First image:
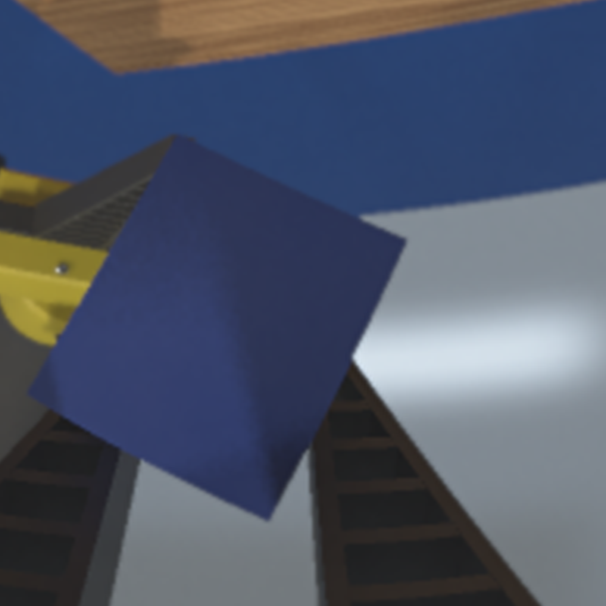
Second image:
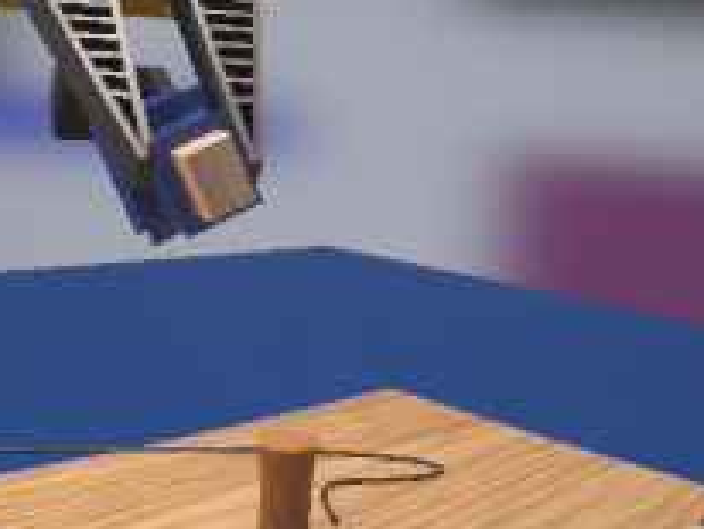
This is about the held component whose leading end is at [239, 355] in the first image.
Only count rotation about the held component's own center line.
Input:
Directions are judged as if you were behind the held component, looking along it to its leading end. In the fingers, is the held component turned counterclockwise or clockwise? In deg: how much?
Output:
27° clockwise
